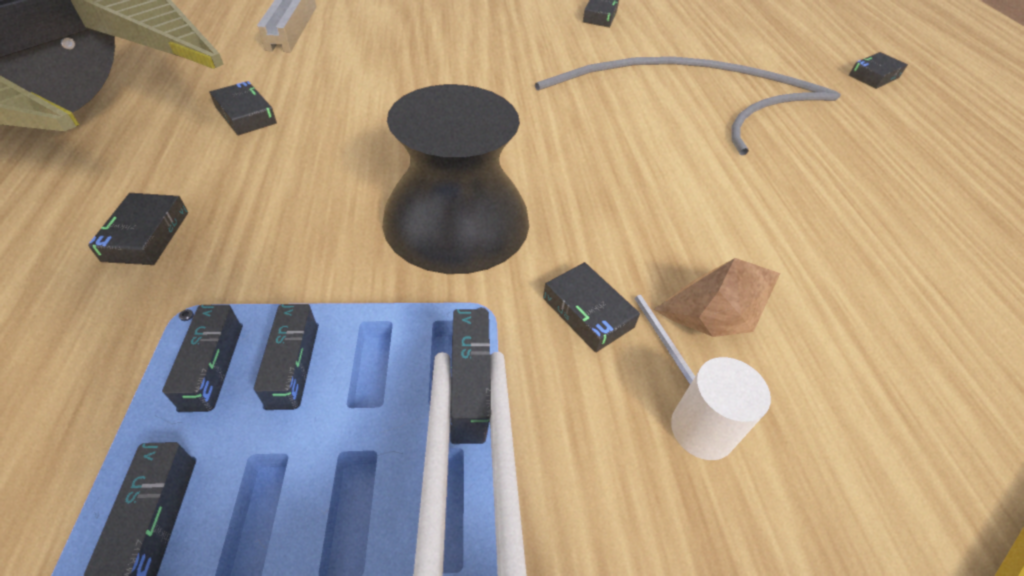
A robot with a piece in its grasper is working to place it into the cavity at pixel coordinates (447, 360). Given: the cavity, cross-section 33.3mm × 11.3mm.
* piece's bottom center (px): x=468, y=390
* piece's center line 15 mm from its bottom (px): x=470, y=368
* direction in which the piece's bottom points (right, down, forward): [-0.12, 0.58, 0.81]
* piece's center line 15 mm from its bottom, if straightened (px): x=467, y=364
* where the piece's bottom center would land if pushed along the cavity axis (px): x=468, y=406
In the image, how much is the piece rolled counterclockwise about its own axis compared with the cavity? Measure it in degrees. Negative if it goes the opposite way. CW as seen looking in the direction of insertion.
0
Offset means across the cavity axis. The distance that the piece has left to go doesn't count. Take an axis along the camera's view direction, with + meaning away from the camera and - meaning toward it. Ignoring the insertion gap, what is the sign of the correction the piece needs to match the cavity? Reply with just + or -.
+
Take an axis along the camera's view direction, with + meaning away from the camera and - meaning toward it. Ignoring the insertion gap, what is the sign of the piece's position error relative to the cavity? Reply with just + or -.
-
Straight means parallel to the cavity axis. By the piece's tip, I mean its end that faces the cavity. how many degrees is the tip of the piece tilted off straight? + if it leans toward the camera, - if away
-6°
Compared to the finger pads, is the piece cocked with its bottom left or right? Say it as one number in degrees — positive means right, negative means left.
-2
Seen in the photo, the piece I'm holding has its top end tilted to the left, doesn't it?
No
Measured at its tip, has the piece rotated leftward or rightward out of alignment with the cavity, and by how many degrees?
Leftward, 2°
